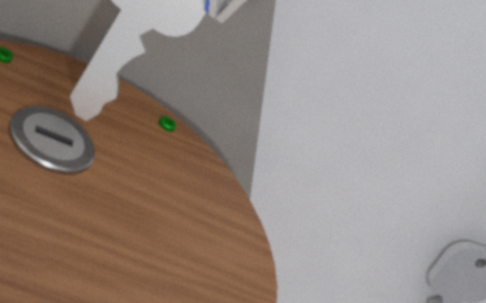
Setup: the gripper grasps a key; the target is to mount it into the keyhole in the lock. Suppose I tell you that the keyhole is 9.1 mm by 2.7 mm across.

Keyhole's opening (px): (54, 136)
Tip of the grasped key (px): (82, 116)
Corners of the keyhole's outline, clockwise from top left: (35, 125), (73, 140), (72, 147), (34, 132)
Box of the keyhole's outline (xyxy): [34, 125, 73, 147]
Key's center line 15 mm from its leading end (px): (116, 59)
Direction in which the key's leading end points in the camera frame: [-0.50, 0.81, 0.30]
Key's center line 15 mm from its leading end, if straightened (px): (113, 63)
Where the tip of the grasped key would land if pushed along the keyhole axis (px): (63, 147)

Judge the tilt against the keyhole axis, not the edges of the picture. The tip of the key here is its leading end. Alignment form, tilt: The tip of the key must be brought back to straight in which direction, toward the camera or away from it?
The tip must be brought back 9° away from the camera.

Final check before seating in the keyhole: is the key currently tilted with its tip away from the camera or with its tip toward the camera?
It is tilted with its tip 9° toward the camera.

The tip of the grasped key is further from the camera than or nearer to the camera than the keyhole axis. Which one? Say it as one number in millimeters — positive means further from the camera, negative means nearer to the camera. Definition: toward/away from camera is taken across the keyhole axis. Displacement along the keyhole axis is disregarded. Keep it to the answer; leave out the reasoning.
-2

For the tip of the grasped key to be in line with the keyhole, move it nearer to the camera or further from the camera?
Further

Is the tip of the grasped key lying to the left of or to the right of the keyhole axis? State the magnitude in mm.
3 mm right

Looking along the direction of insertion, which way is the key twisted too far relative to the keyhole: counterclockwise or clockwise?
clockwise

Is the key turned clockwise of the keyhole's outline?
Yes.
